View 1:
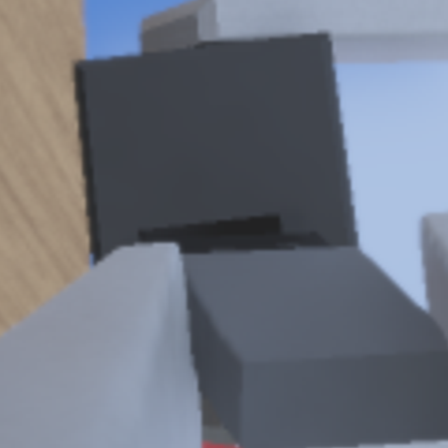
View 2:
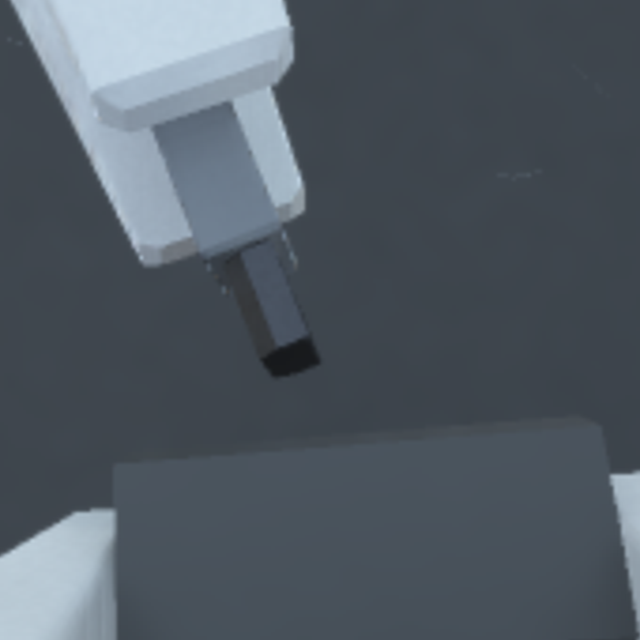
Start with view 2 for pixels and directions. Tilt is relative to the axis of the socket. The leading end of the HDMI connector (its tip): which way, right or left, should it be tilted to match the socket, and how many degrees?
Left, 16.5°
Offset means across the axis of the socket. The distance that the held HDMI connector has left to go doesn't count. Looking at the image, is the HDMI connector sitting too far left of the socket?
Yes
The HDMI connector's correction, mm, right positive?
1.0 mm
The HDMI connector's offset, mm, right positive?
-1.0 mm
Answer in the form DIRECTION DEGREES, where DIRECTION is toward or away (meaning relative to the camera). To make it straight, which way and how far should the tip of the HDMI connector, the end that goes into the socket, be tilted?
toward 10.0
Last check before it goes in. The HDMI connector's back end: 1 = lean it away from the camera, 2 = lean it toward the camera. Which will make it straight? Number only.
1
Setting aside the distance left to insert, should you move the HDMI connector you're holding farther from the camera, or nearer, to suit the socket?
Farther
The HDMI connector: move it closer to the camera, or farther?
Farther
